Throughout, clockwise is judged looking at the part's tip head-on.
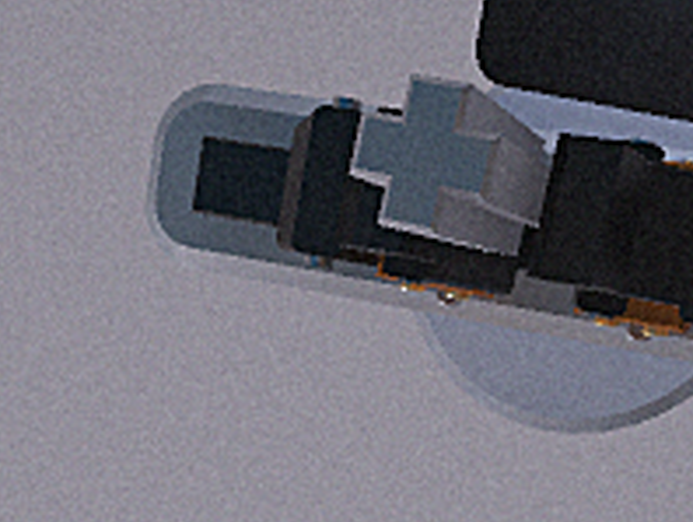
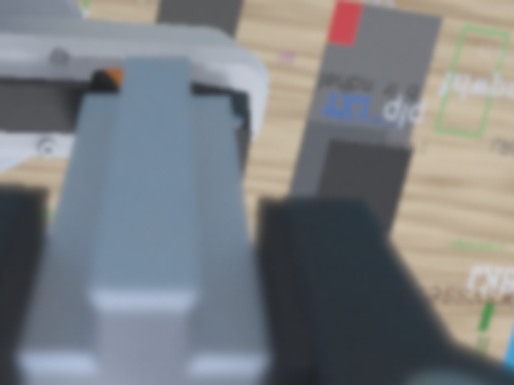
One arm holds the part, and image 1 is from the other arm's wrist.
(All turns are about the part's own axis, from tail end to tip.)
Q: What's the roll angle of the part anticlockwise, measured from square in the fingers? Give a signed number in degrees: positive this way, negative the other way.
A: -2
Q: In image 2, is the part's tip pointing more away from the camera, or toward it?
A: away
